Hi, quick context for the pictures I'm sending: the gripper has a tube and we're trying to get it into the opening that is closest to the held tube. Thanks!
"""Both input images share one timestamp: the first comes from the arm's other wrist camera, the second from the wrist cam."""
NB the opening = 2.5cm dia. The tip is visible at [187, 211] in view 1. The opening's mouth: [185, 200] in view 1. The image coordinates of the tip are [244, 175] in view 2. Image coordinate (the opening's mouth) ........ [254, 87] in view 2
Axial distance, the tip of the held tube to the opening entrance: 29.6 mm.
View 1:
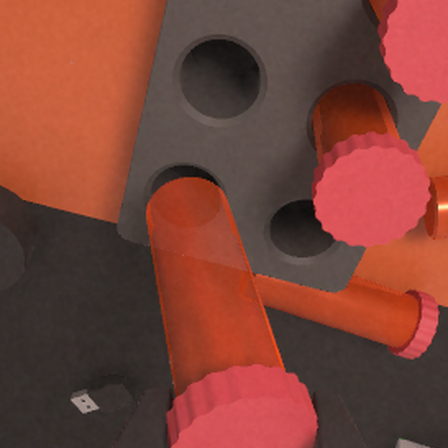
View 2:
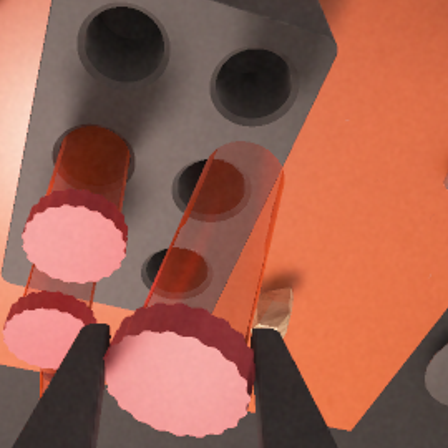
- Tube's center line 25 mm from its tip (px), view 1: [200, 264]
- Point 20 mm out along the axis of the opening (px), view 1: [180, 232]
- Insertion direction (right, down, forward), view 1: [0.00, -0.62, 0.79]
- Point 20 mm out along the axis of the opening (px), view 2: [258, 118]
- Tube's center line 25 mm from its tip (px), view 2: [229, 222]
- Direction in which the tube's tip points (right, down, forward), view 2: [0.22, -0.56, 0.80]
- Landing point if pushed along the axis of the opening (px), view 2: [239, 125]
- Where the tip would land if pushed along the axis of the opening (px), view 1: [195, 163]

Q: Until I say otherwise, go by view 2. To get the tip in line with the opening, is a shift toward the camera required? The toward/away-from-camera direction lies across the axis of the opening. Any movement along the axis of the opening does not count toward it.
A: Yes

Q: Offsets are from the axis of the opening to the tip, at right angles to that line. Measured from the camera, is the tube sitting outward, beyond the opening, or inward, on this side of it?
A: Outward

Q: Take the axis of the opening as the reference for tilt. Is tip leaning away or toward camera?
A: away

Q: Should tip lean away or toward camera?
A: toward

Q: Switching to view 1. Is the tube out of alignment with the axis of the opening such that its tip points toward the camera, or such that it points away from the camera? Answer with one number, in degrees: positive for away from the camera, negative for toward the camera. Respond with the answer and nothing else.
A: 0
